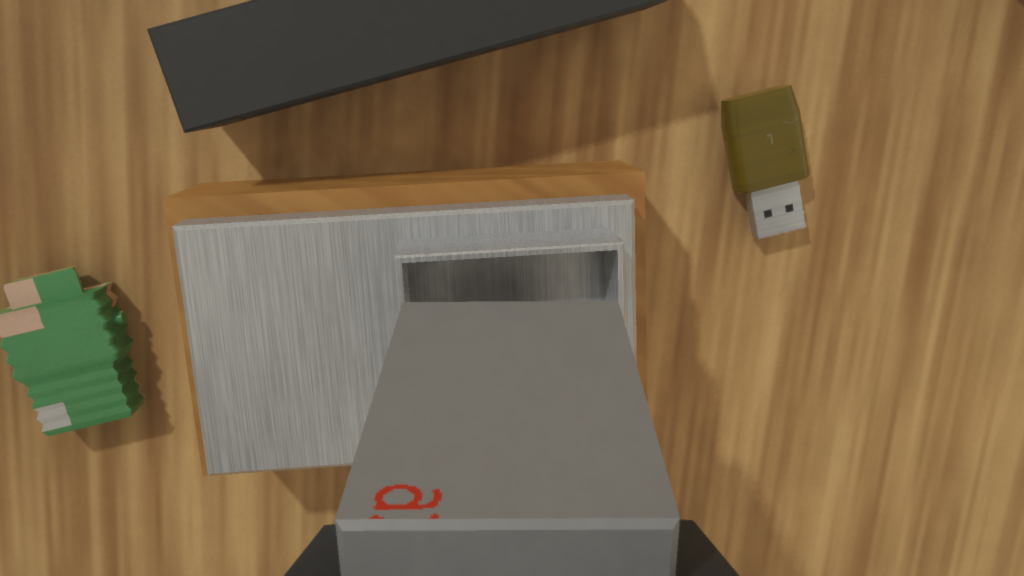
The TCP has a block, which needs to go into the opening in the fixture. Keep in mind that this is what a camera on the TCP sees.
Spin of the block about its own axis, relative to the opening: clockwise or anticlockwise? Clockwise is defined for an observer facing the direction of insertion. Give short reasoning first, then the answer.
Across its tip, its midline runs from (413, 394) to (609, 393)
Matched to the opening, that would run from (414, 397) to (609, 390)
So it's rolled about 2° clockwise
Final answer: Clockwise
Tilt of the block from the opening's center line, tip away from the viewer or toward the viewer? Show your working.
If it were straight, the block would be seen about 21° from end-on
It's seen about 29° from end-on
Its back end leans 29 - 21 = 8° away from the viewer, so its tip points toward the viewer
Final answer: Toward
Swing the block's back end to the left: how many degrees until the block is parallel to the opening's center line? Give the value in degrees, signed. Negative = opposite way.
-6
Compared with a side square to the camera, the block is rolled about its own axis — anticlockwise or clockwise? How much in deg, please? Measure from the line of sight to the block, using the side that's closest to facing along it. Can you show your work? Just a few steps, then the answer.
Across its tip, its midline runs from (413, 394) to (609, 393)
Square to the camera, that would run from (413, 392) to (608, 394)
So it's rolled about 1° anticlockwise
Final answer: Anticlockwise, 1°
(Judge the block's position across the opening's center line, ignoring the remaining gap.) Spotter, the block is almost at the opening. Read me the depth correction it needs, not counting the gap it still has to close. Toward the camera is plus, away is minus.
+1.7 mm
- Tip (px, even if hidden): (511, 393)
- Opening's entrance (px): (515, 359)
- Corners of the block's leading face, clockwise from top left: (408, 304), (612, 303), (605, 475), (418, 476)
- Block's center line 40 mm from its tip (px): (509, 550)
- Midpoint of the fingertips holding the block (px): (509, 533)
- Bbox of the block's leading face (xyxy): [408, 303, 612, 476]
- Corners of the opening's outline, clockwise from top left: (401, 263), (617, 249), (621, 449), (417, 464)
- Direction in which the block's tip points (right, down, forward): [0.00, -0.38, 0.93]
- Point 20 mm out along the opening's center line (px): (525, 398)
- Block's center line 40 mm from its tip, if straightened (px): (534, 507)
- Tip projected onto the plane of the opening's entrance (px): (506, 370)
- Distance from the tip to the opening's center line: 2.7 mm
